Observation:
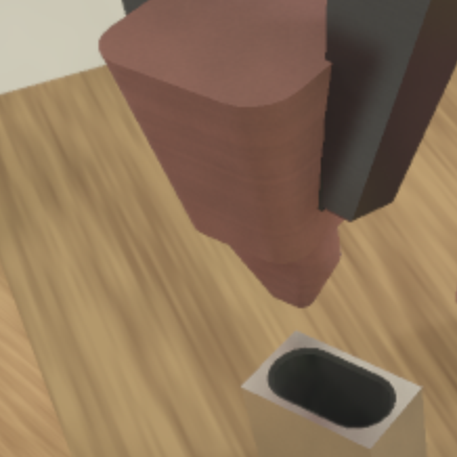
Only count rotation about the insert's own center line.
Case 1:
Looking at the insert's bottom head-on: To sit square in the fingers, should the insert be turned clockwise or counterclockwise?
counterclockwise

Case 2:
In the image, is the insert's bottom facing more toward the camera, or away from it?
away

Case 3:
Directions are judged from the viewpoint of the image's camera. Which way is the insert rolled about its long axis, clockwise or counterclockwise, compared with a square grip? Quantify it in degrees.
counterclockwise, 7°

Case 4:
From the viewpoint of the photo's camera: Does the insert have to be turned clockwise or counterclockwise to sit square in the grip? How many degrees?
clockwise, 7°
